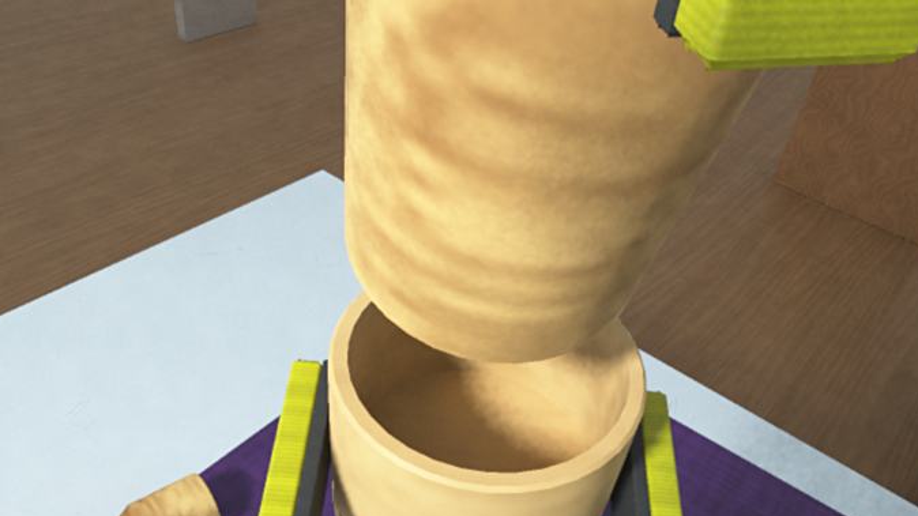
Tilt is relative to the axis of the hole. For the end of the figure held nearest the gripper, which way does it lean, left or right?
right
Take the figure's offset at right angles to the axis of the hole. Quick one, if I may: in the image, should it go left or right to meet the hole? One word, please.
right
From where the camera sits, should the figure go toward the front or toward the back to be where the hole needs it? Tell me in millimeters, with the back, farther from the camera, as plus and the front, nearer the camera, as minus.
-3.7 mm
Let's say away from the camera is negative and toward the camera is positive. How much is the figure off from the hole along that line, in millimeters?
-3.7 mm
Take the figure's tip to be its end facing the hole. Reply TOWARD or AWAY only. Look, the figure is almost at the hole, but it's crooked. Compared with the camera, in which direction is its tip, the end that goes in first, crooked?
AWAY
